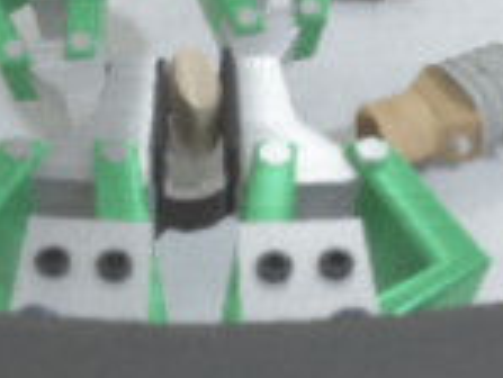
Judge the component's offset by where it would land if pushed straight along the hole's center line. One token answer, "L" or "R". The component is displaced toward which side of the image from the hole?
R
